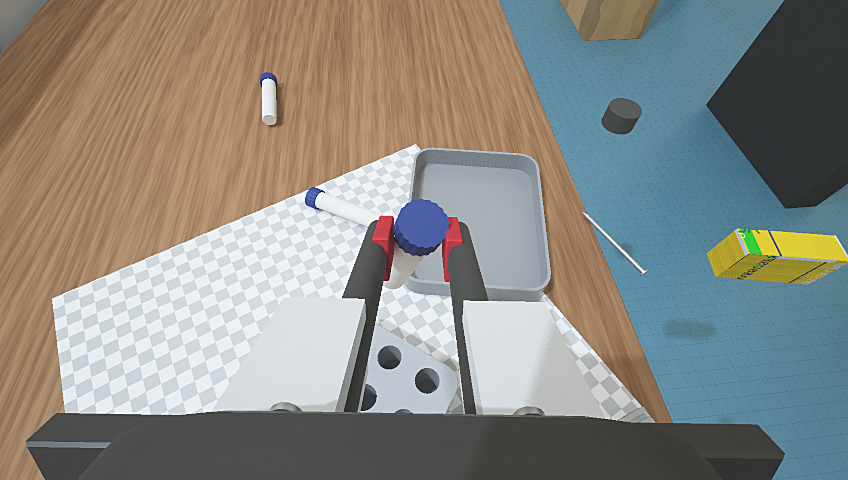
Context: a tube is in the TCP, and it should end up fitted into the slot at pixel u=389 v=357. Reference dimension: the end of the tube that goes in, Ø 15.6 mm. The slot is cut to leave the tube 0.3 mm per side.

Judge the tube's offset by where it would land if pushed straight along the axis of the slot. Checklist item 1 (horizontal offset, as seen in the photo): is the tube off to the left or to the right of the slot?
Right
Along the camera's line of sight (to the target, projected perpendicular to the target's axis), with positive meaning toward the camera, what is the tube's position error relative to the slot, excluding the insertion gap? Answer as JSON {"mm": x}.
{"mm": -22}
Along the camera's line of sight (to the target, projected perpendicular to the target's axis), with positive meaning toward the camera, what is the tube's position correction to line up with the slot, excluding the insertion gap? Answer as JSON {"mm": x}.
{"mm": 22}
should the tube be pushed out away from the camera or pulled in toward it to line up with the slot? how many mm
pulled in toward the camera, 22 mm
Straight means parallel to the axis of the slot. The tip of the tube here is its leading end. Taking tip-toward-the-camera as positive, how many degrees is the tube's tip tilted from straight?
-15 degrees
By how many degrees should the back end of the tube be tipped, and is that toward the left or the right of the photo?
10°, toward the left.
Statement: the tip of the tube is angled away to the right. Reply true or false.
false
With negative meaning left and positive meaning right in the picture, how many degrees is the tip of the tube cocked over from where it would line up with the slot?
-10°
